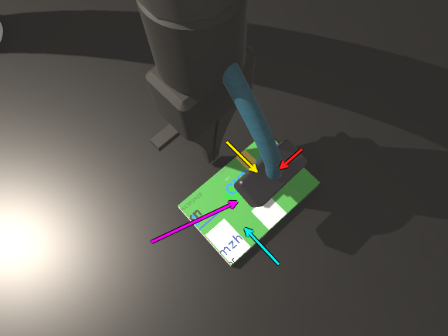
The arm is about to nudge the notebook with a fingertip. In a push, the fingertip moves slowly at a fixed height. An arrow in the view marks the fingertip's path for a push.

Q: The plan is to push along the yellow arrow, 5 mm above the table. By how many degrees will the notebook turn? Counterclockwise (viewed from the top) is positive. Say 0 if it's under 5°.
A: -13
